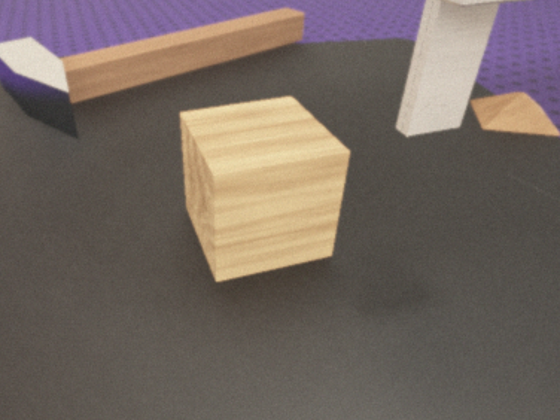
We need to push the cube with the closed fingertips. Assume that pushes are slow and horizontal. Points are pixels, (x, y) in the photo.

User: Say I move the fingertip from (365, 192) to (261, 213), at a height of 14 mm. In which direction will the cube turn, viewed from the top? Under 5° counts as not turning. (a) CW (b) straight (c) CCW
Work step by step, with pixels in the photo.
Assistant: In the photo, it goes mostly left.
The center of mass is at (255, 184). Projected to the push's height, it's at (255, 201).
The push's line passes below the center of mass.
Pushing left, below the center of mass, turns it clockwise.
Answer: a
